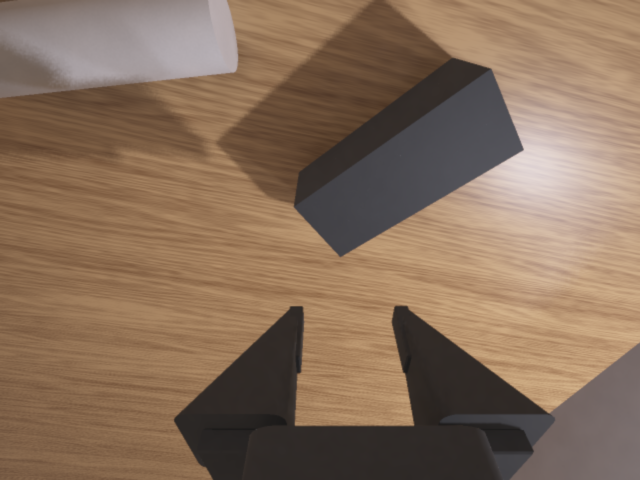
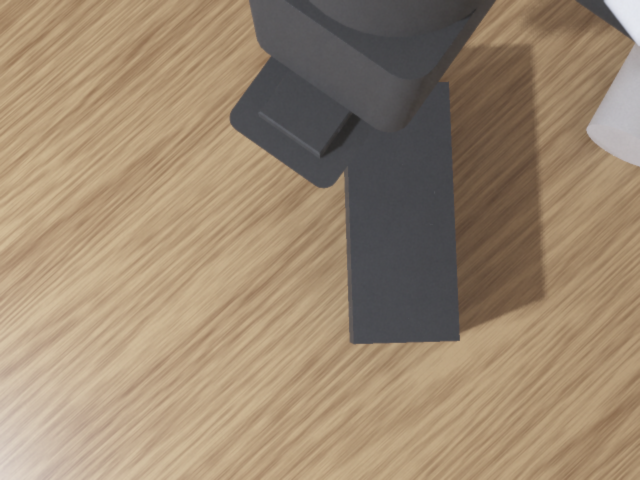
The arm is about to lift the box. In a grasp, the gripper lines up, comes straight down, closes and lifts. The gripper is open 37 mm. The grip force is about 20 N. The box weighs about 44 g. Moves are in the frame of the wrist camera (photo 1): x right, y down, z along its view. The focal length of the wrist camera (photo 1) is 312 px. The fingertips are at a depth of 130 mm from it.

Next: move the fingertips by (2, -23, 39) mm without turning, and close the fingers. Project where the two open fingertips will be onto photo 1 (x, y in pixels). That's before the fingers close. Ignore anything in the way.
(310, 254) and (378, 253)

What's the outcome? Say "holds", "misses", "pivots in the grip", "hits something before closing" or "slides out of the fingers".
misses
